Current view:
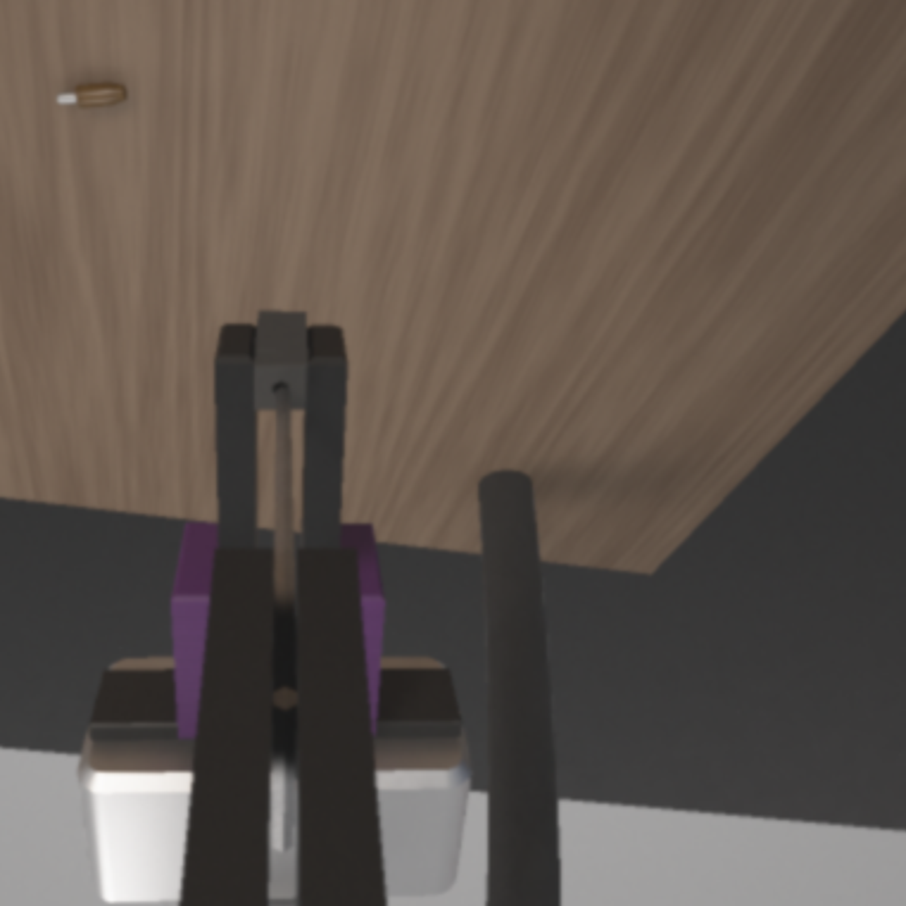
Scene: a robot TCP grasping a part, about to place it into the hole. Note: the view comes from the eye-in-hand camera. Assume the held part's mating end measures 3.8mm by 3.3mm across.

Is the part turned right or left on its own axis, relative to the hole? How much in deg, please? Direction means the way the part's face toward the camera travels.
Hard to tell from this view: somewhere between 20.0° left and 19.0° right. A closer look or another angle would help.

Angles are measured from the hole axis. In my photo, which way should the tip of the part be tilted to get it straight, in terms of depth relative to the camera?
Toward the camera

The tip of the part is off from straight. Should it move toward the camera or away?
toward

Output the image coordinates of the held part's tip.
(283, 394)

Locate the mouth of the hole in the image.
(280, 388)

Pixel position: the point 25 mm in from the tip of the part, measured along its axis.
(283, 459)

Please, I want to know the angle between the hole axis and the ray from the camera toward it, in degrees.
34.4

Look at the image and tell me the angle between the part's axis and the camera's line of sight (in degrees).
30.3

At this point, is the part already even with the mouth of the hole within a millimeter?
Yes

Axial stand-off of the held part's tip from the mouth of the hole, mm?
0.7 mm

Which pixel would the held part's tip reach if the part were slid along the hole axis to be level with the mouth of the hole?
(283, 392)

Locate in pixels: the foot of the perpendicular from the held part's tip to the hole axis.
(280, 390)
